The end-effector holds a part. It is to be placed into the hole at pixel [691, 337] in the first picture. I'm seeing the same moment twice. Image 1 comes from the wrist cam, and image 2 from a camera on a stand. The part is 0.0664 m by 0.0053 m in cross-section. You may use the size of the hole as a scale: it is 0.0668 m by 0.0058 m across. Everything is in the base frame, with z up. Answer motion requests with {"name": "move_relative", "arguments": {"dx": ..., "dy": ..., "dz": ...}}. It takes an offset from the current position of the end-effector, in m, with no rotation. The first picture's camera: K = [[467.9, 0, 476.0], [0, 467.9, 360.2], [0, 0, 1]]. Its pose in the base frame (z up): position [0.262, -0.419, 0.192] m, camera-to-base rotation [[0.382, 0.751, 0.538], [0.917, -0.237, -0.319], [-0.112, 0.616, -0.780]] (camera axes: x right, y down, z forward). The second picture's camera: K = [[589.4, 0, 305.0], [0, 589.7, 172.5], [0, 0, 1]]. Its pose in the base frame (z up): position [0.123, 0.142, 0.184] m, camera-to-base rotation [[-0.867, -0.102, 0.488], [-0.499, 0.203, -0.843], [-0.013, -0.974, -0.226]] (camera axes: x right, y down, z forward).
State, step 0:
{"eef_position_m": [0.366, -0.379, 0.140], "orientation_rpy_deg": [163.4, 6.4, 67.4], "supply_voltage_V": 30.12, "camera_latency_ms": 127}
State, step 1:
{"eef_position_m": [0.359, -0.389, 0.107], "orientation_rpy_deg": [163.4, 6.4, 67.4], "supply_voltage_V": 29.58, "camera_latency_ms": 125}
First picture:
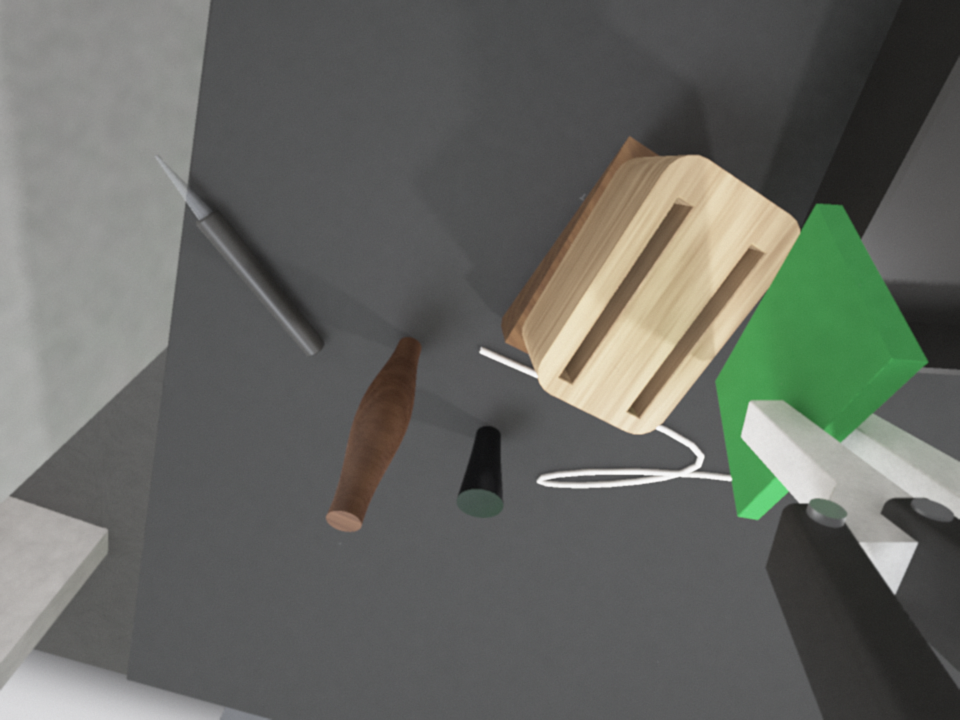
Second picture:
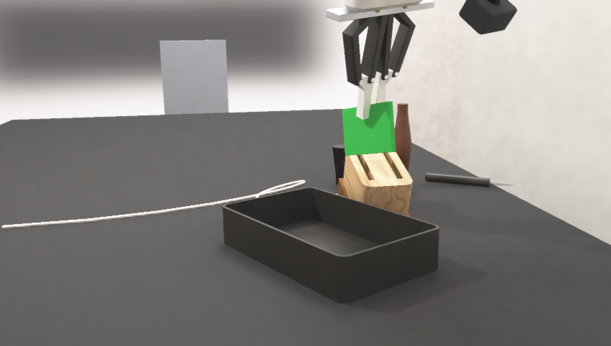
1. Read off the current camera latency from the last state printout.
125 ms
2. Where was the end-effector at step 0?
[0.366, -0.379, 0.140]
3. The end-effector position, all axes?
[0.359, -0.389, 0.107]
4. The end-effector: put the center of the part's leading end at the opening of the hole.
{"name": "move_relative", "arguments": {"dx": 0.015, "dy": -0.018, "dz": -0.014}}
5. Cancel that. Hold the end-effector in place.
{"name": "move_relative", "arguments": {"dx": 0.000, "dy": 0.000, "dz": 0.000}}
